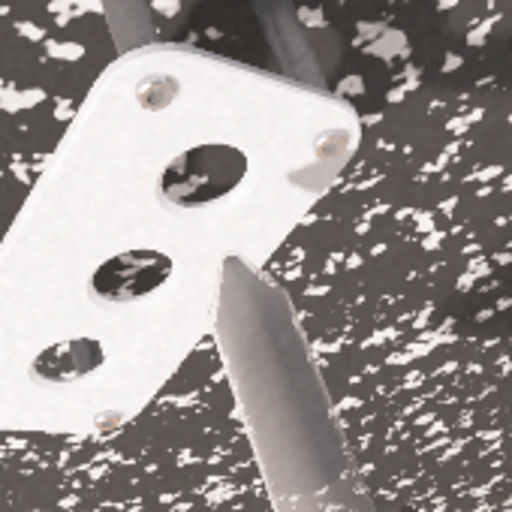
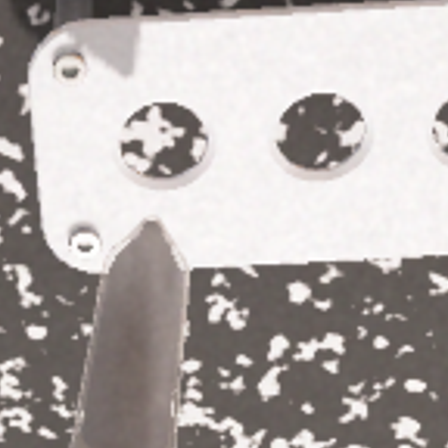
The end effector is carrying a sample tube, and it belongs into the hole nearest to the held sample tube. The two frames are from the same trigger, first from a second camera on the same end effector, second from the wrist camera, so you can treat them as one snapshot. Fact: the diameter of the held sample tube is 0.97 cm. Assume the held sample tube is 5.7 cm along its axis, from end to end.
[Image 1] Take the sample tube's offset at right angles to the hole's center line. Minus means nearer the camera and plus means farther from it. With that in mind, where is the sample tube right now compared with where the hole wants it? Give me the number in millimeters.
-3.4 mm
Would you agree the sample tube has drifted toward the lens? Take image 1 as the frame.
Yes
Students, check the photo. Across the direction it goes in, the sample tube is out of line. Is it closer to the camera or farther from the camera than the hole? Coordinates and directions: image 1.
Closer
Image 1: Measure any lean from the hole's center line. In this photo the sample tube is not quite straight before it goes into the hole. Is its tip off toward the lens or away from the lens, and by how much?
Away from the lens, 9°
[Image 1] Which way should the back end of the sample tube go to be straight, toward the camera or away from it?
Away from the camera, by 9°.
